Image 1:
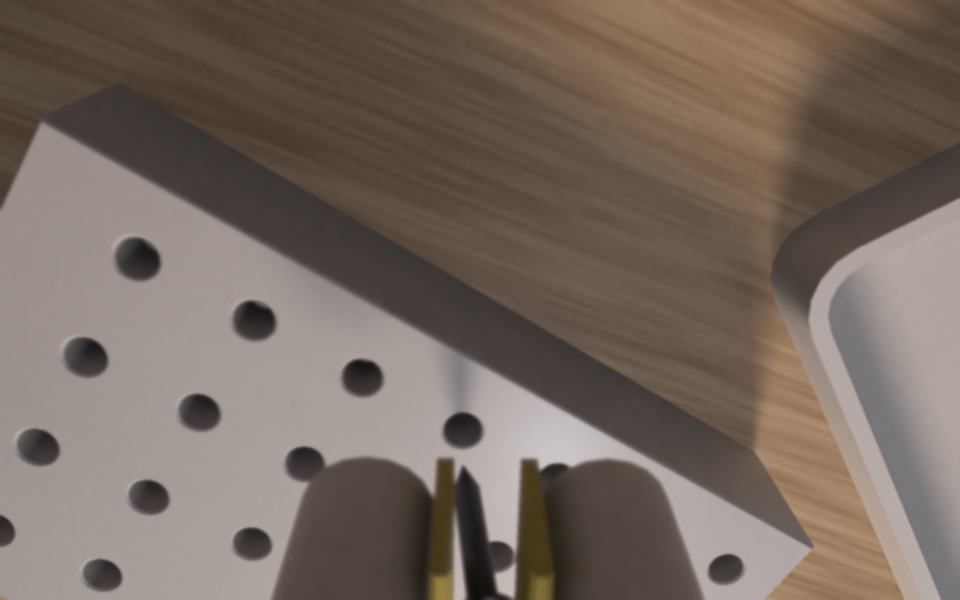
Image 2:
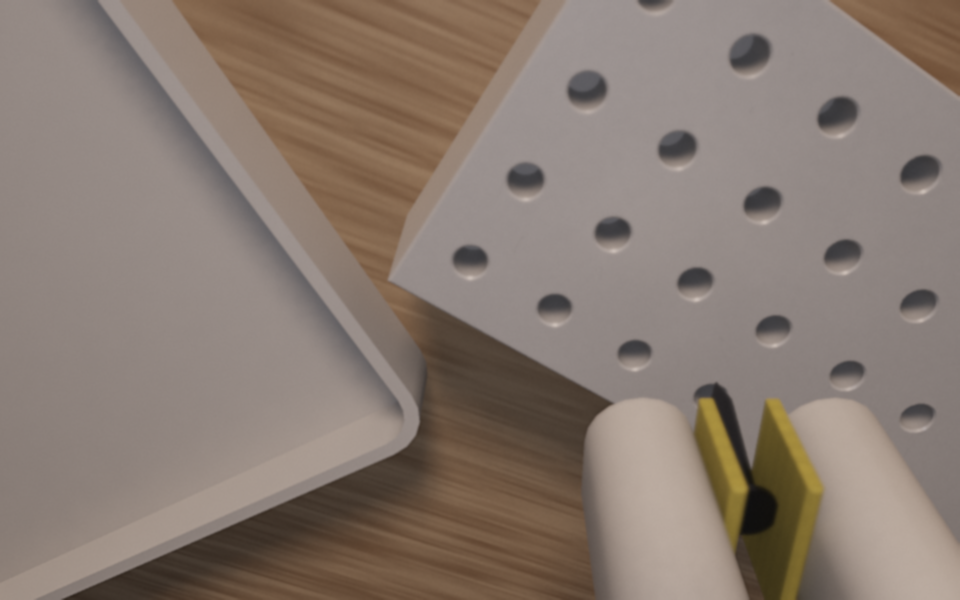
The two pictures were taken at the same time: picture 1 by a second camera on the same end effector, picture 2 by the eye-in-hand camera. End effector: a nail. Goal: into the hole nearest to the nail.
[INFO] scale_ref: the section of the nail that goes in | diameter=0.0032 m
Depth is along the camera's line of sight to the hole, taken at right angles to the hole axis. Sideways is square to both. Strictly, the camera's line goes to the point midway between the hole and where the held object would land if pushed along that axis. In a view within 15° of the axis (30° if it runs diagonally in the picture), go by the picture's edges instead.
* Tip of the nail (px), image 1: (463, 466)
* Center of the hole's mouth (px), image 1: (462, 430)
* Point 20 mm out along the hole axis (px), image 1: (468, 537)
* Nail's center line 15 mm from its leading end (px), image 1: (475, 548)
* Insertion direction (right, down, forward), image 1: [-0.06, -0.39, 0.92]
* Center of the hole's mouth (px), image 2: (710, 398)
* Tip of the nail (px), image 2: (716, 383)
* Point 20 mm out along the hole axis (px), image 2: (740, 490)
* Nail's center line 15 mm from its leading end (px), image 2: (732, 450)
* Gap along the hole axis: 1.8 mm
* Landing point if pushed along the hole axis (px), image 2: (713, 376)
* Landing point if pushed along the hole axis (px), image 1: (462, 458)
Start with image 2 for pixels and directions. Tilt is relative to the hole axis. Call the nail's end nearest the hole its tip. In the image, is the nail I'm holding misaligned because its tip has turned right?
Yes
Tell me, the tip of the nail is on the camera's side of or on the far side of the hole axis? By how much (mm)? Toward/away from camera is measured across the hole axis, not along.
3.7 mm to the camera's side
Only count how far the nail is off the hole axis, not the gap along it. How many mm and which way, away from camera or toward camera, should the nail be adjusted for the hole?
3.7 mm away from the camera.
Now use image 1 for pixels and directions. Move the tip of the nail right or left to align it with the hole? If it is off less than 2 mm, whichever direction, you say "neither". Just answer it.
neither
